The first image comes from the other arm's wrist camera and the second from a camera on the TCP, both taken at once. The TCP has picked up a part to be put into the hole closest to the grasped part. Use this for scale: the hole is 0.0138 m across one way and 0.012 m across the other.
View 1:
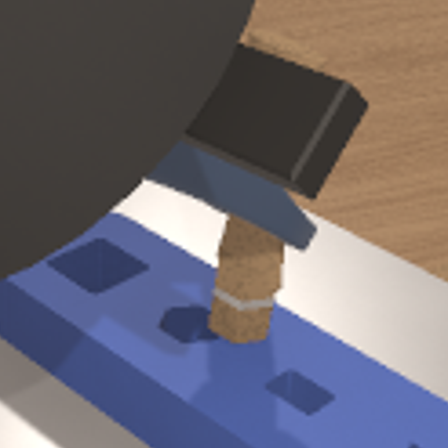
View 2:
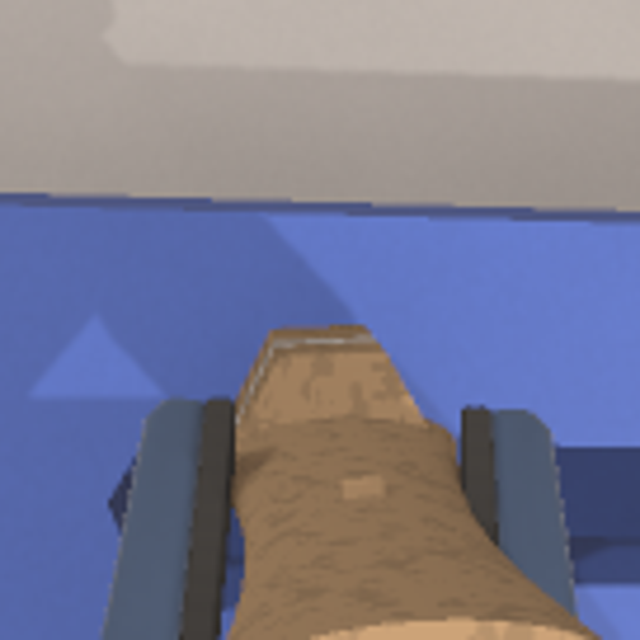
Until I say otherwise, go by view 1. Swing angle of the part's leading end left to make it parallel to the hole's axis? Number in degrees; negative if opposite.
-2.5
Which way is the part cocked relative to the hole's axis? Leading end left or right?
left
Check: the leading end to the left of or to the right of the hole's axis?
right
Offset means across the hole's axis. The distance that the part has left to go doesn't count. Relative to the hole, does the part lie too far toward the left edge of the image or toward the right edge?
It lies too far toward the right edge.
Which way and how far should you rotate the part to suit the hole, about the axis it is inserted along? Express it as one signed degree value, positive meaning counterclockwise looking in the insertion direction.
-3.5°
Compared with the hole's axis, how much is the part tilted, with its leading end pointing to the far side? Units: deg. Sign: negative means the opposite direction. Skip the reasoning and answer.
0.8
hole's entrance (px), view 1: (191, 323)
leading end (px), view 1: (239, 325)
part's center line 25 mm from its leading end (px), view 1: (257, 217)
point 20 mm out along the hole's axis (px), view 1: (199, 237)
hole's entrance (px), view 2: (208, 505)
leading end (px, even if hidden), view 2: (318, 416)
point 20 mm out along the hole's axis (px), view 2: (191, 590)
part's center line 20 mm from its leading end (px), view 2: (340, 475)
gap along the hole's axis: 1 mm
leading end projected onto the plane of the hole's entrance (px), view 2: (318, 414)
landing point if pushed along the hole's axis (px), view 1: (238, 329)
